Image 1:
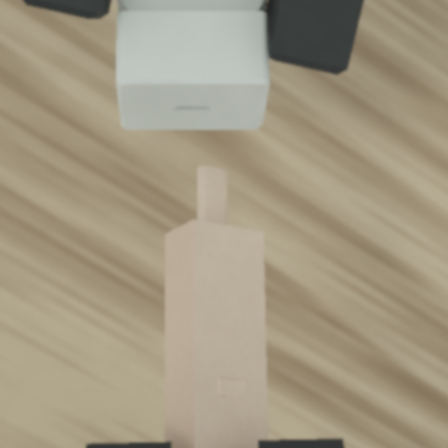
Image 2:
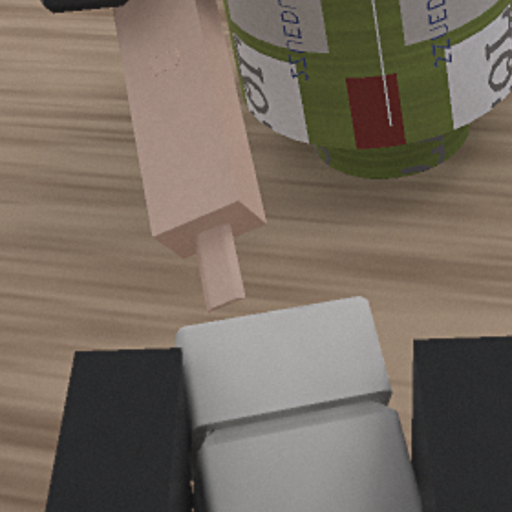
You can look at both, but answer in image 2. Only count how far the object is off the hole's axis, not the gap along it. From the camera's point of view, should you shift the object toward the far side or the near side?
The near side
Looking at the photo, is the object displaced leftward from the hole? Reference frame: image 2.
Yes
